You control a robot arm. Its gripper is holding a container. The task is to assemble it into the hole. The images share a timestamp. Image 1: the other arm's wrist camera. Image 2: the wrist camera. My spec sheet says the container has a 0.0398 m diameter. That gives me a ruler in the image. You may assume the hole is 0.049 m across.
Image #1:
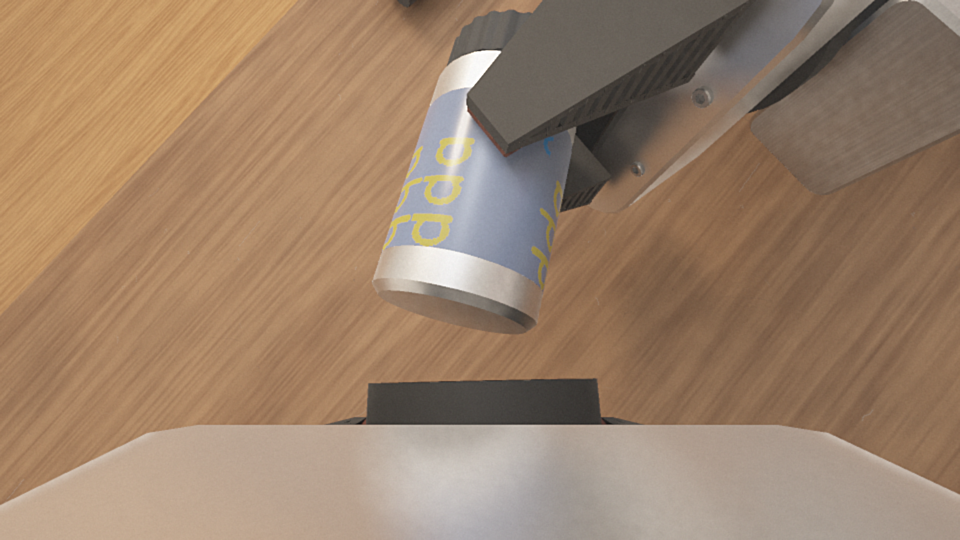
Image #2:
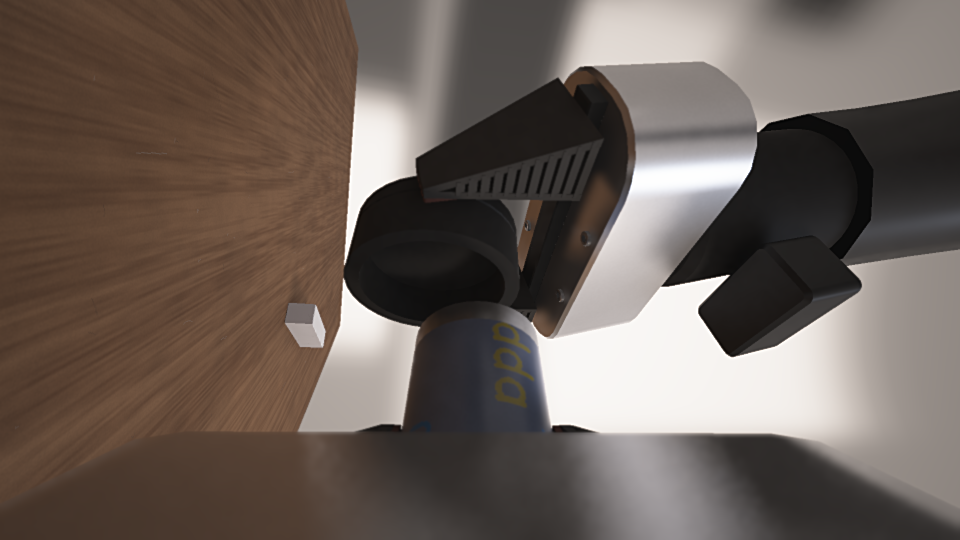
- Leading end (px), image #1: (452, 314)
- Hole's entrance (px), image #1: (482, 380)
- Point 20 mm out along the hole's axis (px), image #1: (481, 306)
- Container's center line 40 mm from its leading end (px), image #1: (490, 169)
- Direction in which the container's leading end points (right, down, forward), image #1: [-0.23, 0.93, -0.27]
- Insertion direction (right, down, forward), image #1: [0.02, 0.96, -0.27]
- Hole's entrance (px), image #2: (433, 287)
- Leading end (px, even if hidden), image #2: (477, 340)
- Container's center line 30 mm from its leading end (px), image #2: (476, 424)
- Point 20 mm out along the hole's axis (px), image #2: (428, 341)
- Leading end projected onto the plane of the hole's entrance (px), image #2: (477, 301)
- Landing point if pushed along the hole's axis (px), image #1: (452, 381)

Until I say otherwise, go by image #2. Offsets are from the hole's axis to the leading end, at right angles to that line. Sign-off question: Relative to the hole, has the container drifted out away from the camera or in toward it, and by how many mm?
Out away from the camera, 7.2 mm

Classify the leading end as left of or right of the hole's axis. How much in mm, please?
Right, 15.6 mm

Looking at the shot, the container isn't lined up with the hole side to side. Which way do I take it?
Left

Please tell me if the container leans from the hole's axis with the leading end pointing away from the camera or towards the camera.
Away
